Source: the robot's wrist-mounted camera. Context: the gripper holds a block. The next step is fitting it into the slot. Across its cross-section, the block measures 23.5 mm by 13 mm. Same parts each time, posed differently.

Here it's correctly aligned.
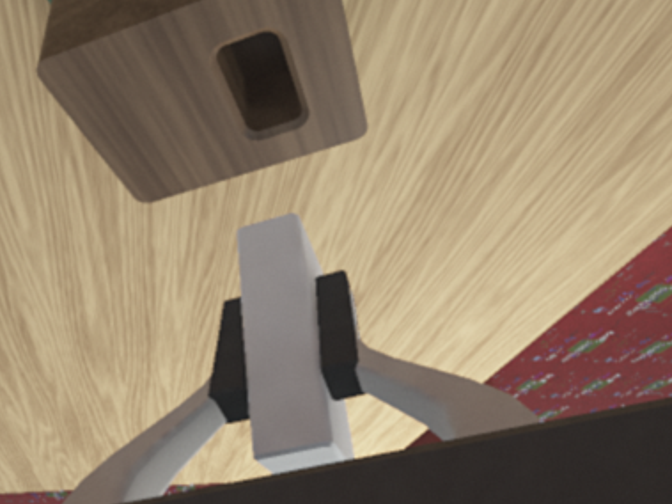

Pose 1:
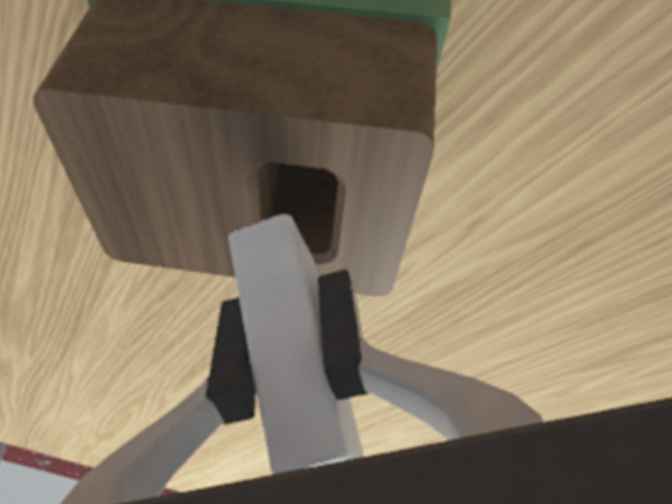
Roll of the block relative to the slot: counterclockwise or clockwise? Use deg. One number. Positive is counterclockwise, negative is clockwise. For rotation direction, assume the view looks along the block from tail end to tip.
+17

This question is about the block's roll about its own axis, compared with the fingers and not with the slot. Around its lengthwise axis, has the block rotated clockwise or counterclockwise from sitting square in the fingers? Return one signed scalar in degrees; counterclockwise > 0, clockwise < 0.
+1

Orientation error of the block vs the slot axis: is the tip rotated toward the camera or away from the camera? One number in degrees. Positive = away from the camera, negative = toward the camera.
-3

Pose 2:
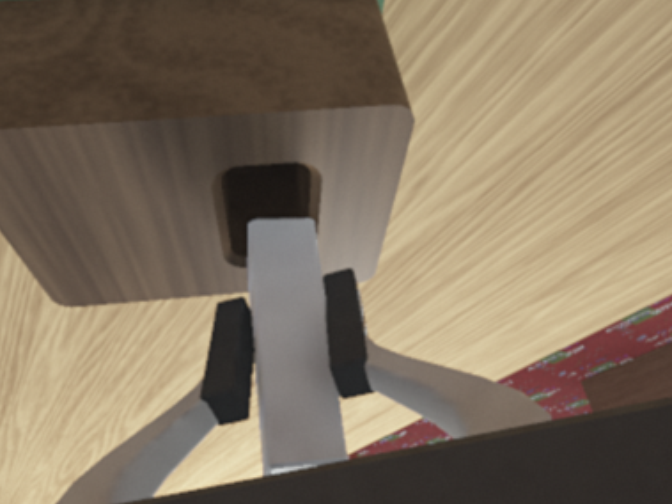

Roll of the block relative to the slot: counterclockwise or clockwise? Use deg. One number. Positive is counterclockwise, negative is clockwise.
-4

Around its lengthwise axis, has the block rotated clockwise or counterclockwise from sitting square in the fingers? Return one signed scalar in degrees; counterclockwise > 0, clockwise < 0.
-20

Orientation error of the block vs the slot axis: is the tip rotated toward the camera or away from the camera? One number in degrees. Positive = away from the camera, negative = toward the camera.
-4

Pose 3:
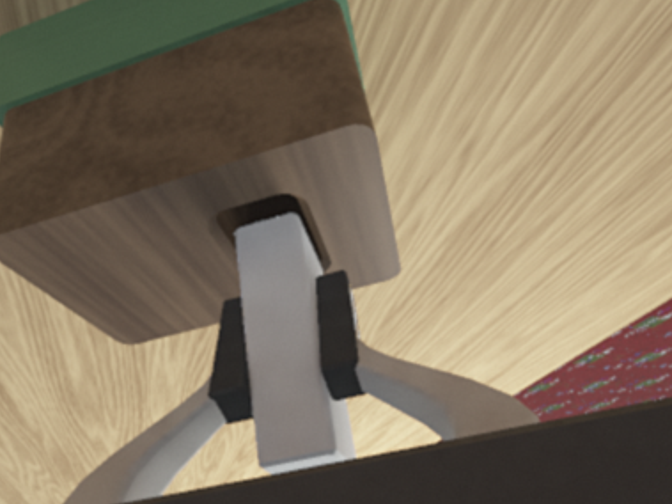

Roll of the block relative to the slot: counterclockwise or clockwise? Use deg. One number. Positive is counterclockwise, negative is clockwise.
0

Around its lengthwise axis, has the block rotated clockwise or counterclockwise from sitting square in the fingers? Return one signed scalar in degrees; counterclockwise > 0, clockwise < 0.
0

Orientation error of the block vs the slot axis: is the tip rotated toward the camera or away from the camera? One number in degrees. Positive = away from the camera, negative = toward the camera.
0

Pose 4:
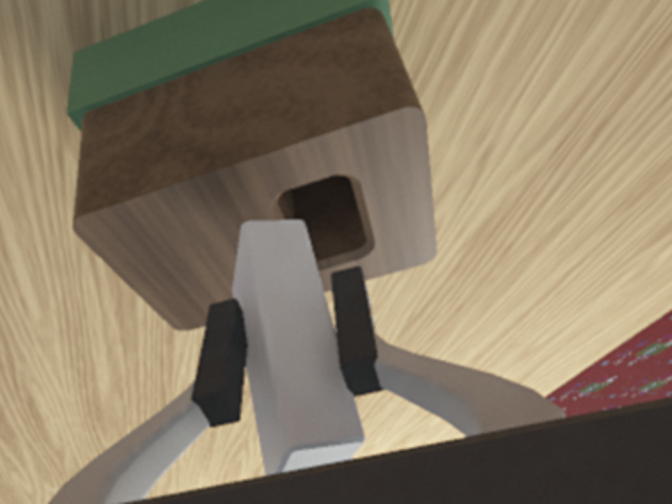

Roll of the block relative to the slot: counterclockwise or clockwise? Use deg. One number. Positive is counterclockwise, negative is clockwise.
-27

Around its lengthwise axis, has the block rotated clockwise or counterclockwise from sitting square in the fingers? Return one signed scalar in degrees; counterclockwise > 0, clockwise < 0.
-27

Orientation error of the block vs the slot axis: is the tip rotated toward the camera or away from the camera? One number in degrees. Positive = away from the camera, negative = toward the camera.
0

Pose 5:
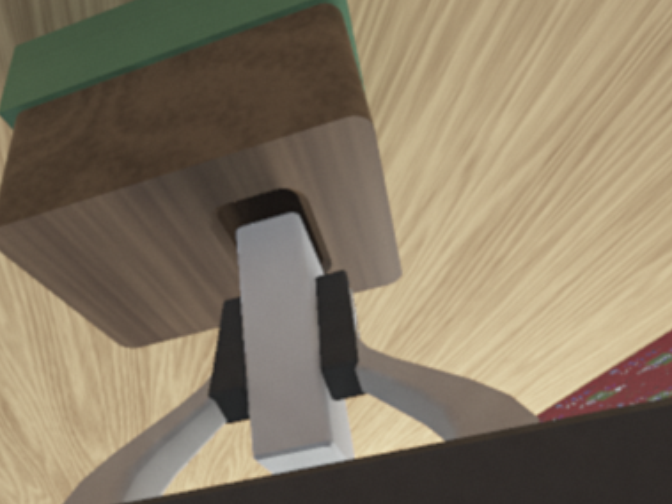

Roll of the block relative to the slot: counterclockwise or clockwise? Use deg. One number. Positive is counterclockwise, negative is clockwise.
0

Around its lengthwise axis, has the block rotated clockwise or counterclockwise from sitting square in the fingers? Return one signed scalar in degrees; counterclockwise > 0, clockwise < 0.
0

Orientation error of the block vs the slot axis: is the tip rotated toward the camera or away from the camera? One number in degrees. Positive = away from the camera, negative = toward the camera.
0

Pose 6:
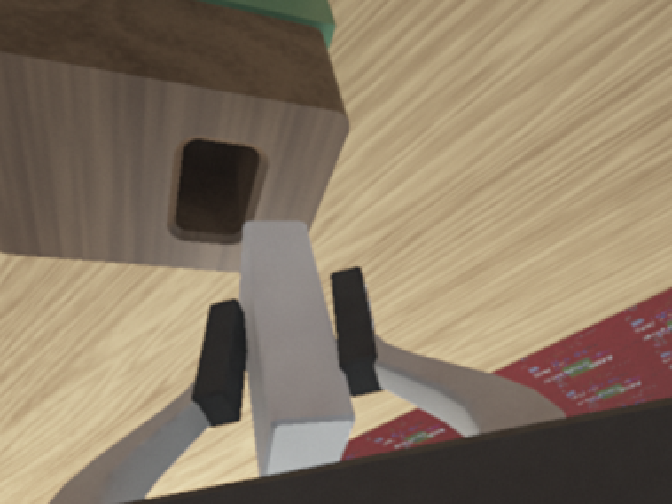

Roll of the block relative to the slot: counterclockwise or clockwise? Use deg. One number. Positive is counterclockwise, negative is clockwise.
+7

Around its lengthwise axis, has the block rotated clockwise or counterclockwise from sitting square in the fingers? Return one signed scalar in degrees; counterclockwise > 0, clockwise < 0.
-24

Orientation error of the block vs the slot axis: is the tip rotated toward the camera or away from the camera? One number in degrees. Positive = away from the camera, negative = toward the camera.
+6

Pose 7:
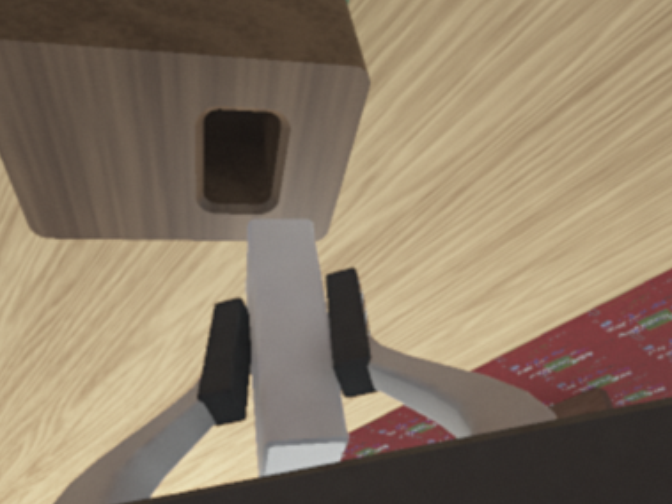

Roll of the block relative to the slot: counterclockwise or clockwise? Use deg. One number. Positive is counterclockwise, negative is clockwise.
+2

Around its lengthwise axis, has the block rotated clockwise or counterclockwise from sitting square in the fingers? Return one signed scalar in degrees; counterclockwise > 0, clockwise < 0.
-22

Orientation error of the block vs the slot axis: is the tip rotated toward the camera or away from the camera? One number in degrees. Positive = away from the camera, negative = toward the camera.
+2
